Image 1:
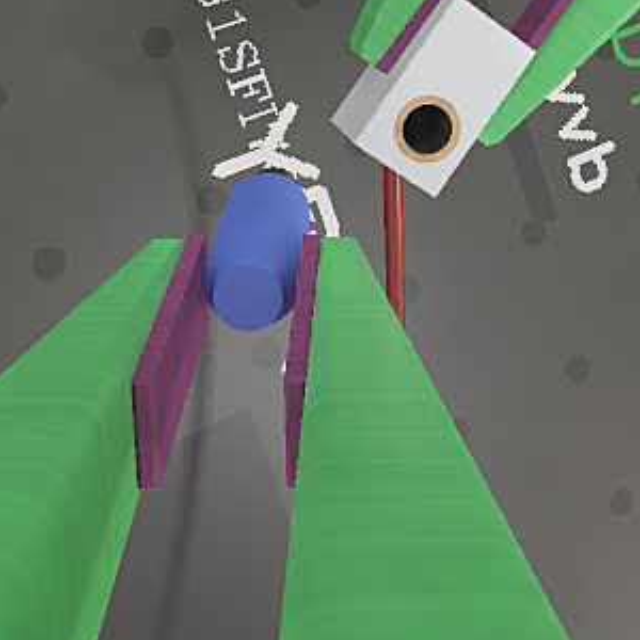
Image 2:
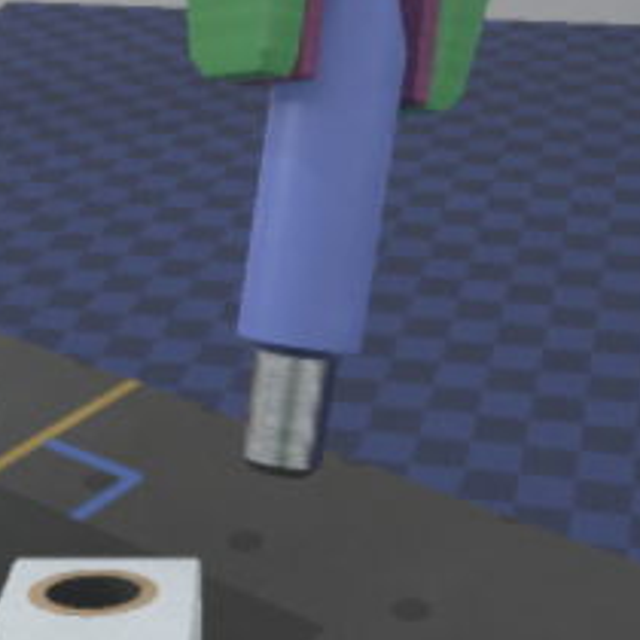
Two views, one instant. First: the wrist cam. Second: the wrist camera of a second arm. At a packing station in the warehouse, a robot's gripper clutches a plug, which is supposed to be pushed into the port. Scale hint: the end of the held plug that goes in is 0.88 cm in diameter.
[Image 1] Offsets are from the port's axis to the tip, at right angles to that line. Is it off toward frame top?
No
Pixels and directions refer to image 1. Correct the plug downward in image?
No
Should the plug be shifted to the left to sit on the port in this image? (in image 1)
No
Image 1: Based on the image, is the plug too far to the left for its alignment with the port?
Yes
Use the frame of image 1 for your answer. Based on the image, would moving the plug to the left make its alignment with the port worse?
Yes
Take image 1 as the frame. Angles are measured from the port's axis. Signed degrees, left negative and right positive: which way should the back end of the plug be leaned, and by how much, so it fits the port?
+10.7°
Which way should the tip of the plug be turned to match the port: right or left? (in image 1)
Left
